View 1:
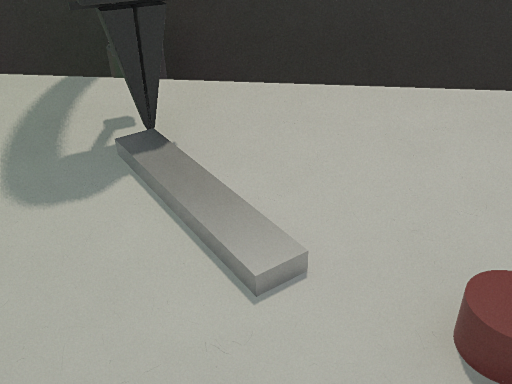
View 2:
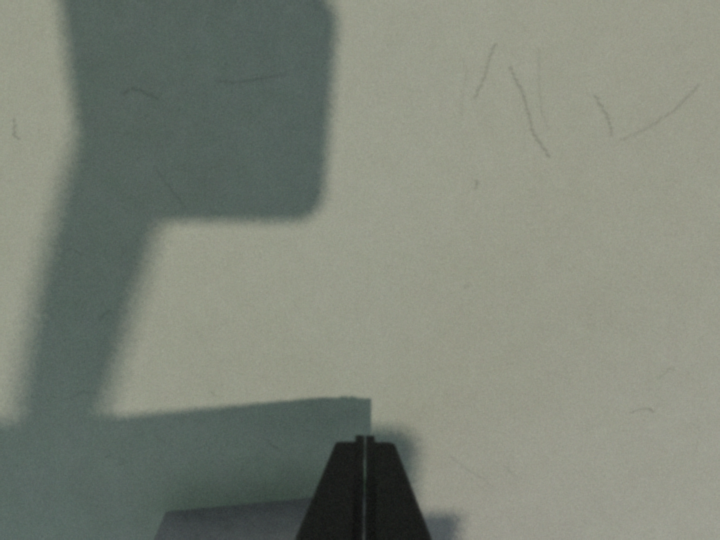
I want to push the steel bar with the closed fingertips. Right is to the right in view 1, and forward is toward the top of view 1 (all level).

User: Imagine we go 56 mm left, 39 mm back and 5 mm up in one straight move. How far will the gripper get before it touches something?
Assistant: All the way
